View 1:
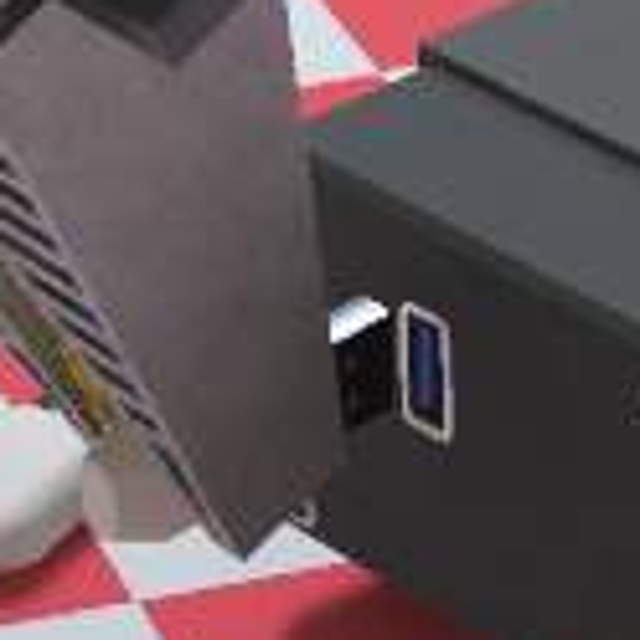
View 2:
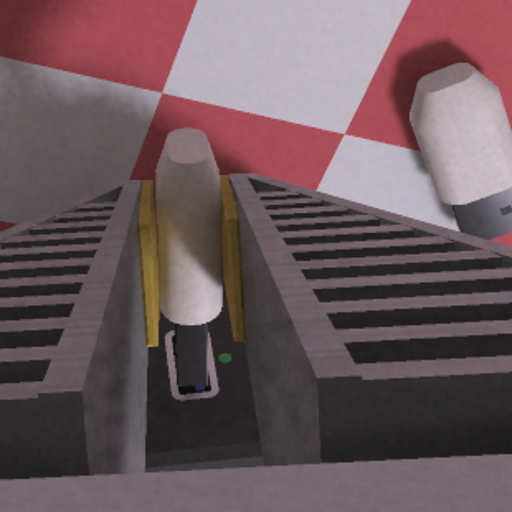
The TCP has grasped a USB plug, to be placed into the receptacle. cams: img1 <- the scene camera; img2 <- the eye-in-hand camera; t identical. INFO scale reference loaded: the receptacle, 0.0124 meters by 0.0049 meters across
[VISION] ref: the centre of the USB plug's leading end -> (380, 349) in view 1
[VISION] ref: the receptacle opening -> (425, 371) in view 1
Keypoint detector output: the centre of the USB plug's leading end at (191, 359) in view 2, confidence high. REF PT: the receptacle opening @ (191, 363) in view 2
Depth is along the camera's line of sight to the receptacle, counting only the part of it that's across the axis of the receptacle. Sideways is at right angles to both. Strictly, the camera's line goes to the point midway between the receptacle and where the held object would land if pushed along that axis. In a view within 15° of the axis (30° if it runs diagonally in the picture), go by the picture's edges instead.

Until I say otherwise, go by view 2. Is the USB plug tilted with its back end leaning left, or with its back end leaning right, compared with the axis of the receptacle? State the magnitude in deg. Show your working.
Tip at (191, 359)
30 mm back along its center line: (188, 185)
If it were straight, that would be at (179, 199)
The difference has a component of 9.3 px right
At about 7.53 px/mm, that's 9.3 / 7.53 = 1.2 mm
Its back end leans asin(1.2 / 30) = 2° that way, so its tip points left
Answer: 2° right
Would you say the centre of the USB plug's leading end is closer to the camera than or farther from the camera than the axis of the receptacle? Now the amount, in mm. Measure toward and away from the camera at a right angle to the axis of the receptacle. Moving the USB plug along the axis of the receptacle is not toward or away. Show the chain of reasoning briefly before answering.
View 2: tip at (191, 359), receptacle at (191, 363)
View 1: tip at (380, 349), receptacle at (425, 371)
Let g be the gap along the axis, d the offset away from view 2's camera, and s the offset to the right in view 2
s ≈ 0.1 mm
In view 2 it looks 0.5 mm out along the axis: 0.69 g + 0.72 d = 0.5
In view 1 it looks -3.9 mm across the axis (down is positive): 0.73 d - 0.69 s = -3.9
Solving: g = 6.2 mm, d = -5.2 mm
Answer: 5.2 mm closer
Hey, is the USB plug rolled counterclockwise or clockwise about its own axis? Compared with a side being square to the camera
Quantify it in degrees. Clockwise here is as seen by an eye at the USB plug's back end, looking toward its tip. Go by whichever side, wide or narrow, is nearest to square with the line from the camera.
2° counterclockwise
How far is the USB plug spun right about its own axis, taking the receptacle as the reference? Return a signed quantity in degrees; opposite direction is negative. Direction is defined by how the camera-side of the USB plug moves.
-4
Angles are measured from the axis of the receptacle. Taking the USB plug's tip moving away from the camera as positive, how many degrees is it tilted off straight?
-6°
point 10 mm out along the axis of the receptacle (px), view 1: (352, 406)
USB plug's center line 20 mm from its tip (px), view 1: (225, 432)
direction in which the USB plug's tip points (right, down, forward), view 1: [0.85, -0.37, 0.37]
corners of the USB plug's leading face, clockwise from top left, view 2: (174, 333), (204, 332), (208, 386), (177, 387)
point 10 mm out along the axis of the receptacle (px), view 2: (187, 315)
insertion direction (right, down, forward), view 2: [0.08, 0.81, 0.58]
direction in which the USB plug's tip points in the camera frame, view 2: [0.04, 0.87, 0.49]
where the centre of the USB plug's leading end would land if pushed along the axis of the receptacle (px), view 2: (193, 389)
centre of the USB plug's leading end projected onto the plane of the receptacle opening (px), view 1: (427, 327)
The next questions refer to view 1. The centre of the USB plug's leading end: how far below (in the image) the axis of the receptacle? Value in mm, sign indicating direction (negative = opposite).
-3.9
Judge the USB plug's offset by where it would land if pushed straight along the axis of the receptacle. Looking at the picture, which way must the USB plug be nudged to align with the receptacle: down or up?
Down
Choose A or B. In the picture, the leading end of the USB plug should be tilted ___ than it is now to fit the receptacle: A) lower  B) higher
A
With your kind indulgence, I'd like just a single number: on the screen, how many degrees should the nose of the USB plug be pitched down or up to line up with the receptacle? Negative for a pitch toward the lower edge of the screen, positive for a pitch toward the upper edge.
-3°
